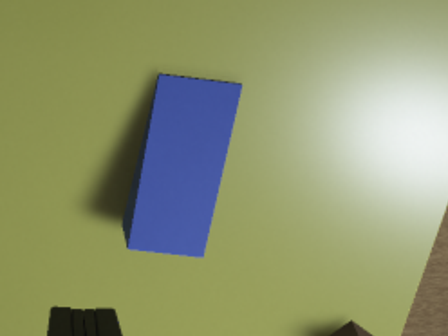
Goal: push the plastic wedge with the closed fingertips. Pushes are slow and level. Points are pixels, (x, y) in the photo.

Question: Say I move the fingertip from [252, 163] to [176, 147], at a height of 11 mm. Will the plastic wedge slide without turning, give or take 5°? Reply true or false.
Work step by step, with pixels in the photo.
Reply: In the photo, it goes mostly left.
The center of mass is at [174, 186].
The push's line passes above the center of mass.
Pushing left, above the center of mass, turns it counterclockwise.
Answer: false
